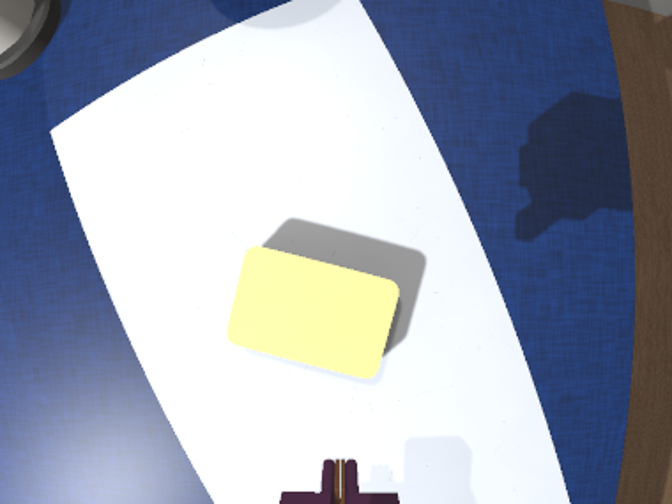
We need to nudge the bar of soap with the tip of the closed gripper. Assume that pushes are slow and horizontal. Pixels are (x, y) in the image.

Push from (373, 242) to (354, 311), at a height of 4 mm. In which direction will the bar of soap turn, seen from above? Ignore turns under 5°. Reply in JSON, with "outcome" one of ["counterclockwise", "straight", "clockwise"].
{"outcome": "clockwise"}

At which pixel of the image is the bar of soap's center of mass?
(312, 310)

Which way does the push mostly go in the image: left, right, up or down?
down
